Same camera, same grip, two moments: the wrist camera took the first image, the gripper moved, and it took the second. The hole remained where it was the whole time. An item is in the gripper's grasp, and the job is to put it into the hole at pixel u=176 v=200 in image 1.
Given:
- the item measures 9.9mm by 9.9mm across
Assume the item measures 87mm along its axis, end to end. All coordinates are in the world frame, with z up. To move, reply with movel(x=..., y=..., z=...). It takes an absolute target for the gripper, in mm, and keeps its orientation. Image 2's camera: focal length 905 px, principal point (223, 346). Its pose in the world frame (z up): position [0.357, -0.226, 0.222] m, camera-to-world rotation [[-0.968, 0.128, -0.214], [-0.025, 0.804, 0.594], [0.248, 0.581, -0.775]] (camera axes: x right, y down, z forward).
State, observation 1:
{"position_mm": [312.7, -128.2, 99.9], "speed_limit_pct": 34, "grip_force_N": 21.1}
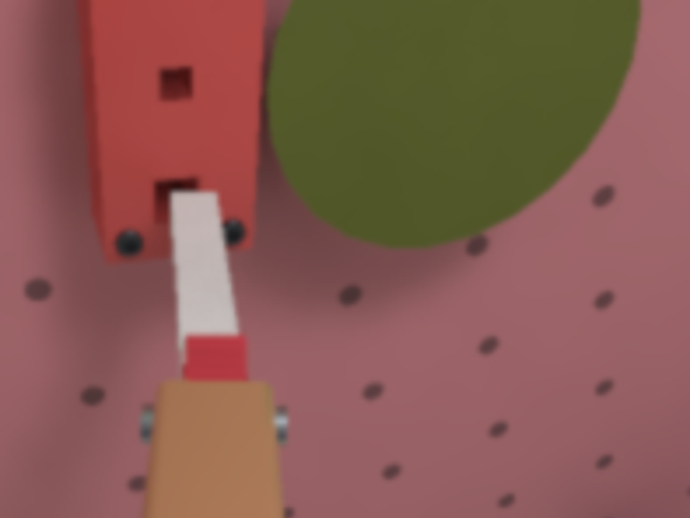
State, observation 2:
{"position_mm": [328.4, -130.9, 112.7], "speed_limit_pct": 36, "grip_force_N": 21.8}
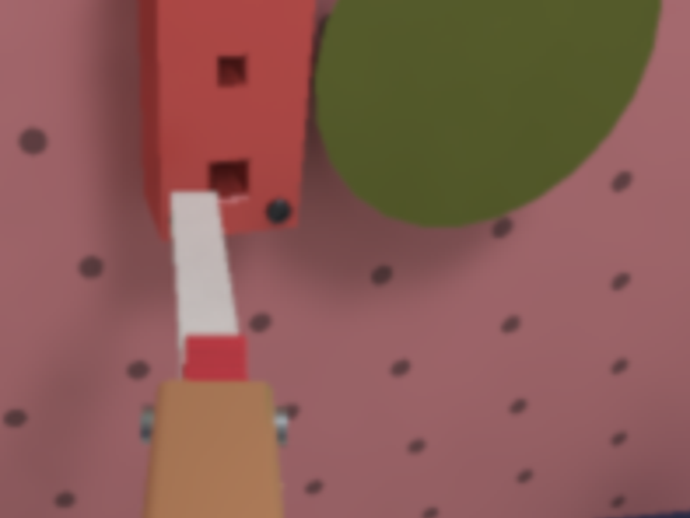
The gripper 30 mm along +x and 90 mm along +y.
movel(x=358.4, y=-40.9, z=112.7)

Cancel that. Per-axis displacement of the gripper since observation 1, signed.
[15.7, -2.7, 12.8]
